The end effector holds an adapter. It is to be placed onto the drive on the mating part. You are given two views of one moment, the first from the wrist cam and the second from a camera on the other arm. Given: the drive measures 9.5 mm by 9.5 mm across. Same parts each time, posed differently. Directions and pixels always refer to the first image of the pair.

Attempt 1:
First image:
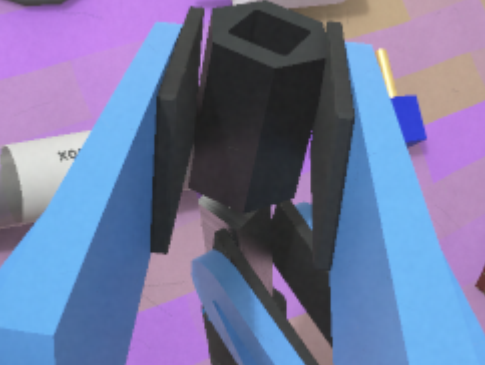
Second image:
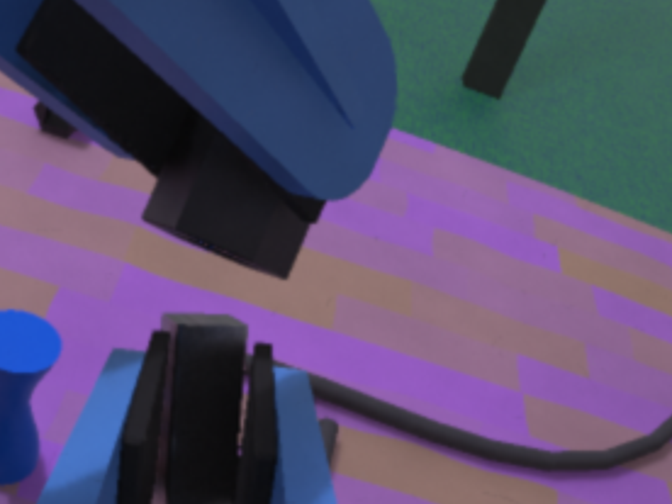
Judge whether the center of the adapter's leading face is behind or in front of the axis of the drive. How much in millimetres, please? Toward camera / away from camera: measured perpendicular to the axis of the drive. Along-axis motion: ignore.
1.2 mm in front

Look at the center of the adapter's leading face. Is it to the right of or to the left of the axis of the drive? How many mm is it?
1.3 mm right

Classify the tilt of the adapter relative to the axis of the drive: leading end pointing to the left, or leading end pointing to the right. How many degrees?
12° left

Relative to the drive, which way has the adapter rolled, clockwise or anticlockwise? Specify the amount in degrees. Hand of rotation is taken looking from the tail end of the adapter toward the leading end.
12° anticlockwise
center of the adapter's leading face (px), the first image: [240, 175]
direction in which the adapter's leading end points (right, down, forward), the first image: [-0.21, 0.84, 0.49]

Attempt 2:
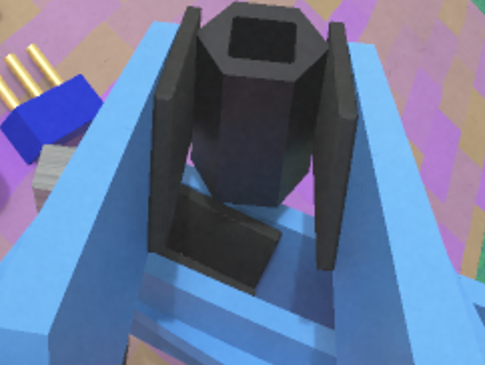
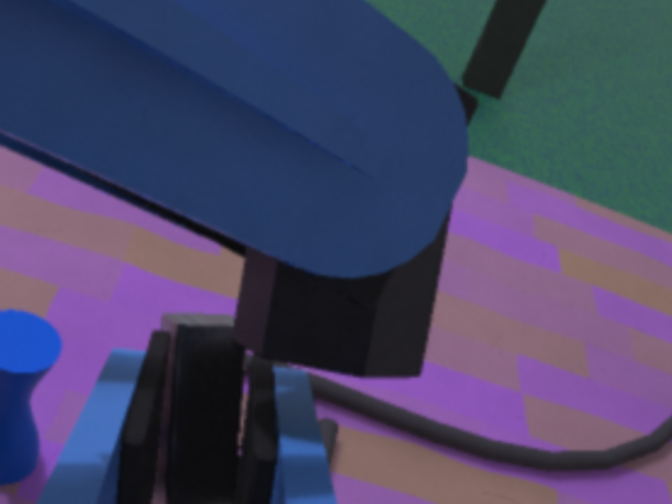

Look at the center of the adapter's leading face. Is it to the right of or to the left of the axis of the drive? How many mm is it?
31.6 mm right

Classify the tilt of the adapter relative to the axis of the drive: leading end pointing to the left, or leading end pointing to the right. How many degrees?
0°

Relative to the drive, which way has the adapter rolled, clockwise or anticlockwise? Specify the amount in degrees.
0°
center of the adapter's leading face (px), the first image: [249, 167]
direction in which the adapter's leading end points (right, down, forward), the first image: [-0.12, 0.77, 0.63]

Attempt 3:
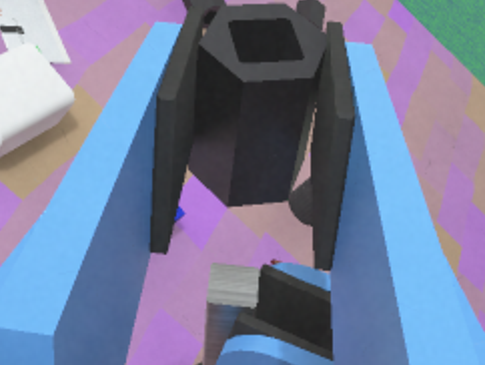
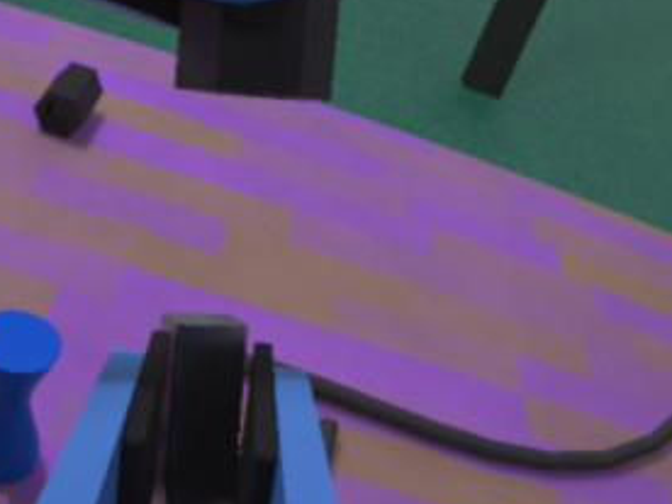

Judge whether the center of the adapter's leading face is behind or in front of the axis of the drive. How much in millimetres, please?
4.1 mm behind

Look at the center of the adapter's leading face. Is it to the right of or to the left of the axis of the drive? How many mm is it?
0.1 mm right

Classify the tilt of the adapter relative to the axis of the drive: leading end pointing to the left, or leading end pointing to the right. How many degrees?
1° left

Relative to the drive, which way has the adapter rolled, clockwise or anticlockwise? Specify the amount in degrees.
16° anticlockwise
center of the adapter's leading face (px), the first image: [246, 166]
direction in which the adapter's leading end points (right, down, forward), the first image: [-0.15, 0.76, 0.63]

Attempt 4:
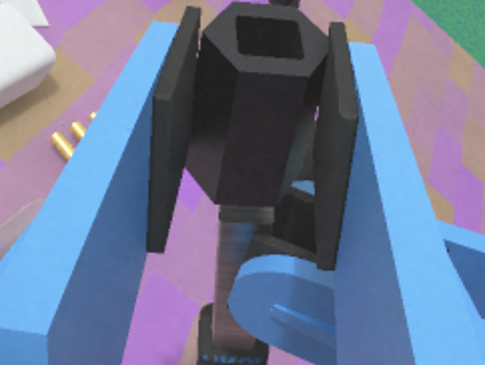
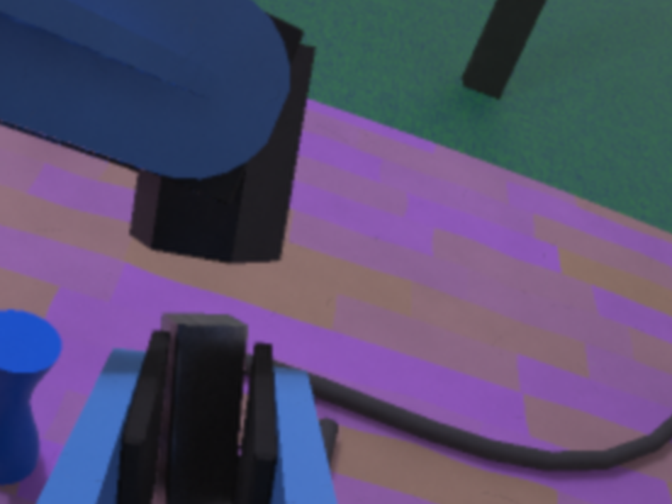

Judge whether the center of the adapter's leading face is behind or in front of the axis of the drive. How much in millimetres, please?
0.5 mm in front

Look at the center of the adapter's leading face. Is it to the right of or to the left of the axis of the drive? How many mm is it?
1.4 mm left

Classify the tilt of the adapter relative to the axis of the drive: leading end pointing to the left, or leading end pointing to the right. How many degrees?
5° left

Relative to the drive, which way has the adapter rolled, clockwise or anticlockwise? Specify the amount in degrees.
5° anticlockwise
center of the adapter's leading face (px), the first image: [241, 169]
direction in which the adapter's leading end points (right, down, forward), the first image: [-0.20, 0.79, 0.58]

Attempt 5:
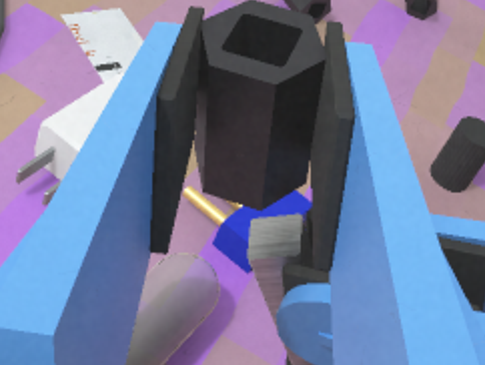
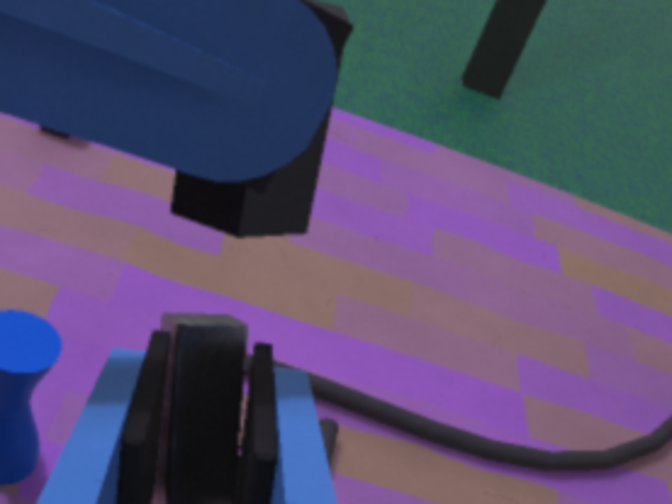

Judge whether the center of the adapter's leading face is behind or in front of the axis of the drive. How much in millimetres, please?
4.2 mm behind

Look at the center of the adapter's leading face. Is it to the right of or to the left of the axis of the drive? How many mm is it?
0.1 mm left

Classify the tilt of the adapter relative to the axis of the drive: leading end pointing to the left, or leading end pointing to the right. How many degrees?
17° left

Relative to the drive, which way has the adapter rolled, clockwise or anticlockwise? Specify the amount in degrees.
15° clockwise
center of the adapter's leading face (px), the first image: [249, 167]
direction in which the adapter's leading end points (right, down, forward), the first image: [-0.12, 0.77, 0.63]

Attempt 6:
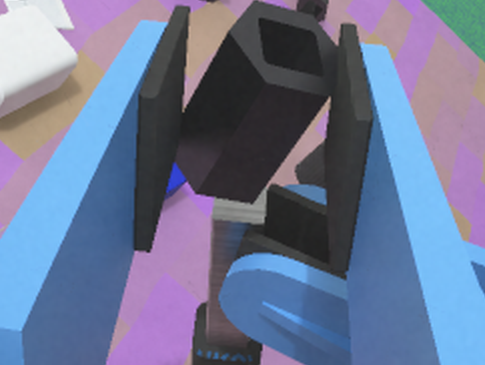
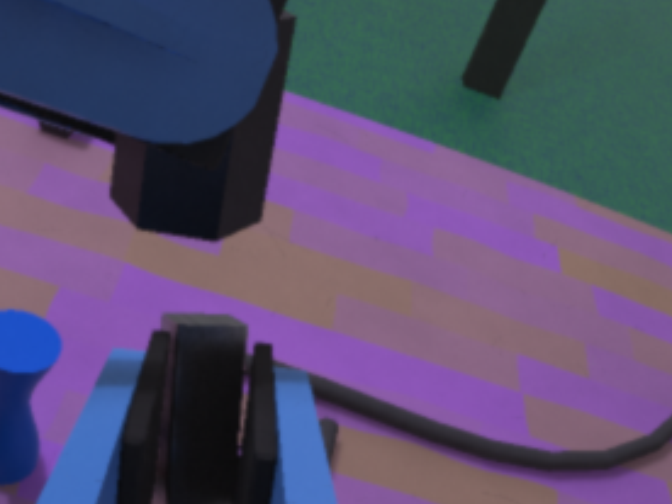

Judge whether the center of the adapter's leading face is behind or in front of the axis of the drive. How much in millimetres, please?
2.5 mm in front

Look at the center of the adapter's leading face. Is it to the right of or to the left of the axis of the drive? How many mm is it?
4.1 mm left

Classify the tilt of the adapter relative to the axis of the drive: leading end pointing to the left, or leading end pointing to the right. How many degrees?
20° left

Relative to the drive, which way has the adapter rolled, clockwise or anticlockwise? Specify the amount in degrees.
11° anticlockwise
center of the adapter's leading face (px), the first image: [219, 158]
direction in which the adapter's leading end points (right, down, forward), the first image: [-0.45, 0.67, 0.59]
